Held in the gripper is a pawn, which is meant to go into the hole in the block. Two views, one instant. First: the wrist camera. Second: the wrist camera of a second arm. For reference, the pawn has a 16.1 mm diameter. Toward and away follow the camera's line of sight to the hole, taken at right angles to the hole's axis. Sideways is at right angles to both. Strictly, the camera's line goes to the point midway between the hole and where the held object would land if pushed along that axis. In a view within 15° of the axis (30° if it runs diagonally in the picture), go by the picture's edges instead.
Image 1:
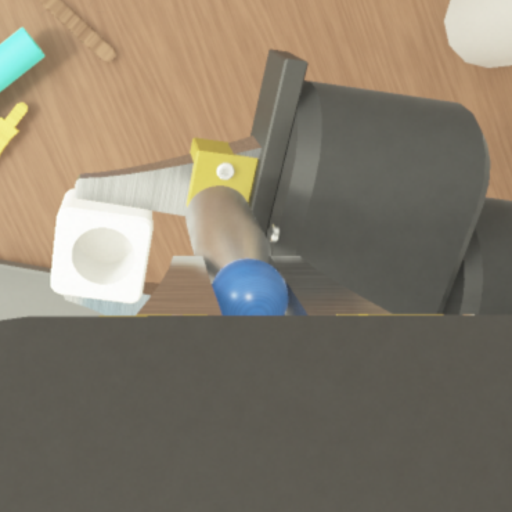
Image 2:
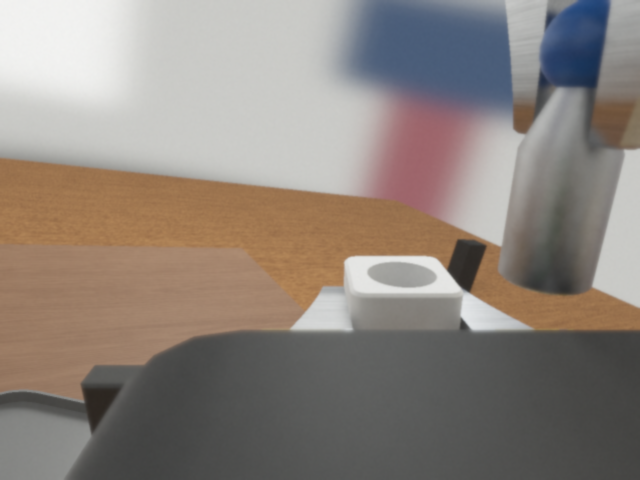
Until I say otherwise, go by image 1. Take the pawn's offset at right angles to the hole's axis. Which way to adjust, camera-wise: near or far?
Far.

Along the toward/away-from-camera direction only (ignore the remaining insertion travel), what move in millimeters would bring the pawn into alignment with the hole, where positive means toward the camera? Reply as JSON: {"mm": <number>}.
{"mm": -15.7}

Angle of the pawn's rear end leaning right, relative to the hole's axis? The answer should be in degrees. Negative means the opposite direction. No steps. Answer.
2.1

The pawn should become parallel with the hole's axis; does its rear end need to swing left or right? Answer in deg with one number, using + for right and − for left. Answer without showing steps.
-2.1
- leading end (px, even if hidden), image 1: (217, 215)
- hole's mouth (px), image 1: (103, 256)
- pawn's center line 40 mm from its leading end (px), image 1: (247, 295)
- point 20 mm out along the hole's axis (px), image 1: (97, 292)
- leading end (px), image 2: (542, 277)
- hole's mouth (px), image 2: (401, 273)
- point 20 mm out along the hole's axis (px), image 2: (406, 198)
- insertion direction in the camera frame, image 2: [0.00, 0.95, 0.30]
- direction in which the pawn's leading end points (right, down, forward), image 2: [-0.01, 0.94, 0.34]
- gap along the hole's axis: 10.4 mm
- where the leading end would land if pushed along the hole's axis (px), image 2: (534, 325)
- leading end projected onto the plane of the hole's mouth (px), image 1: (213, 200)

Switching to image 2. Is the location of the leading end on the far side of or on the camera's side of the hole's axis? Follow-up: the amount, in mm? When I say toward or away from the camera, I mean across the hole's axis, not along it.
camera's side, 18.1 mm
